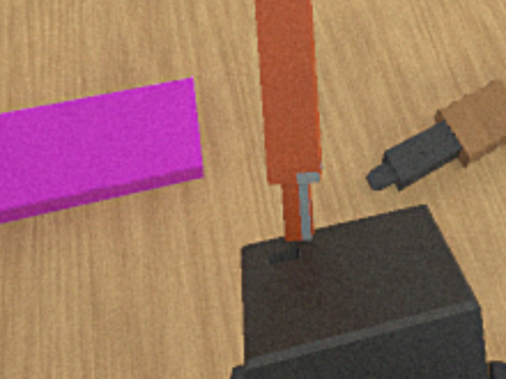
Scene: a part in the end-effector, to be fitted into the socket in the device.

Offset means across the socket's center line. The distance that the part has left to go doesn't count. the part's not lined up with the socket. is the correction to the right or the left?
to the left
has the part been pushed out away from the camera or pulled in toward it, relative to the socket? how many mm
pushed out away from the camera, 2.9 mm
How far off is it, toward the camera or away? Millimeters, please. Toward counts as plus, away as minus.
-2.9 mm
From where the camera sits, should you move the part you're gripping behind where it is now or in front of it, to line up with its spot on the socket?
In front
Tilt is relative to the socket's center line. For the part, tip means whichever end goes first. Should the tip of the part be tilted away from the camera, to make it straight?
No
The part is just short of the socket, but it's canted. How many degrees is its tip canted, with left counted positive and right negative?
+3°
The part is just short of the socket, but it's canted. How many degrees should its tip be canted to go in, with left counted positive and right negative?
-3°
